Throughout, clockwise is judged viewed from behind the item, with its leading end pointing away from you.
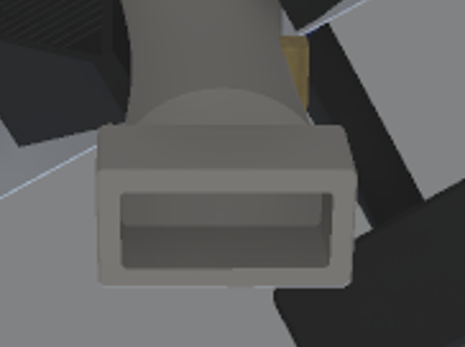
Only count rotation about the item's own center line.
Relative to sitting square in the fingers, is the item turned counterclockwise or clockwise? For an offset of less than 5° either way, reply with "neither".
counterclockwise
